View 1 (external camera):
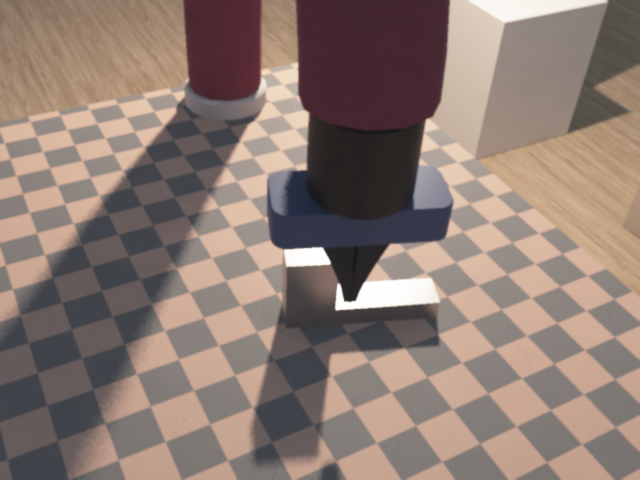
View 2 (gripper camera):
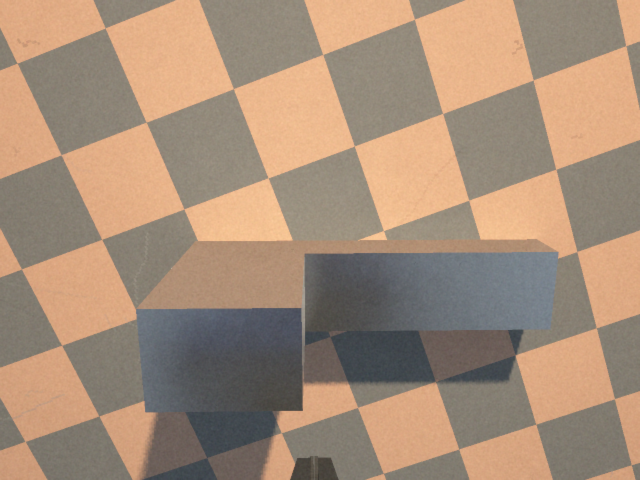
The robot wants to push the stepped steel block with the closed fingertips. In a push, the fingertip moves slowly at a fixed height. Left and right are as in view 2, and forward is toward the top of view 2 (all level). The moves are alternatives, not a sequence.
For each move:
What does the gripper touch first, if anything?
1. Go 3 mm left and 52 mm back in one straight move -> Nothing
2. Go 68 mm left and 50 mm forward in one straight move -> The stepped steel block
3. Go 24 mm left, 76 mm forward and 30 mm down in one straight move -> The stepped steel block
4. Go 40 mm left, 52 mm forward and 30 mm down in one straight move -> The stepped steel block
